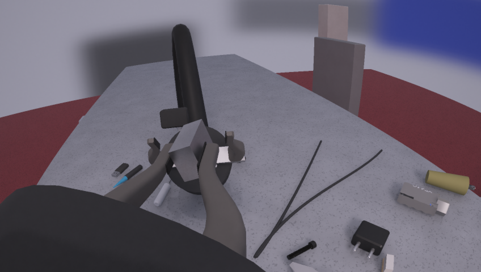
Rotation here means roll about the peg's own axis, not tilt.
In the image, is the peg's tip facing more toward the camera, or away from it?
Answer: Away

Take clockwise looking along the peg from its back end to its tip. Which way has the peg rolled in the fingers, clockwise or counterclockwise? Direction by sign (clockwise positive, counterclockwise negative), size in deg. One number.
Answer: -19
